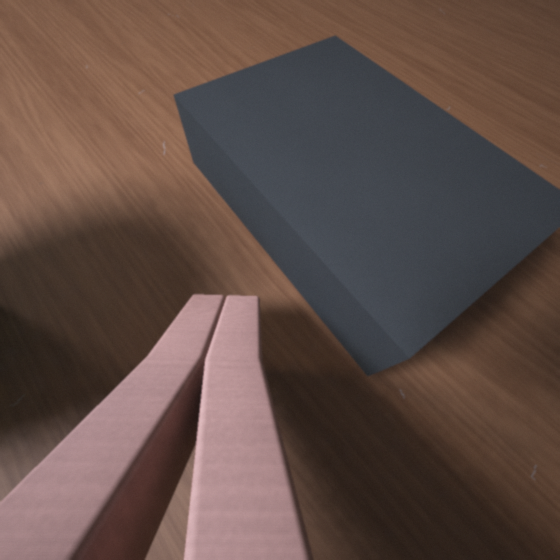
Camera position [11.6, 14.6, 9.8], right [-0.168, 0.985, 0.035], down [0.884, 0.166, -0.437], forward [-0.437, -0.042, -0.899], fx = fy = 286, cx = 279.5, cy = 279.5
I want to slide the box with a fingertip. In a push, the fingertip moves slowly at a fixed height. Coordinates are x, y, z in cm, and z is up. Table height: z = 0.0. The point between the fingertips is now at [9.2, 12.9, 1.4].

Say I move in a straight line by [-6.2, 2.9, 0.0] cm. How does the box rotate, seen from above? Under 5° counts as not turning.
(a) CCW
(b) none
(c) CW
b
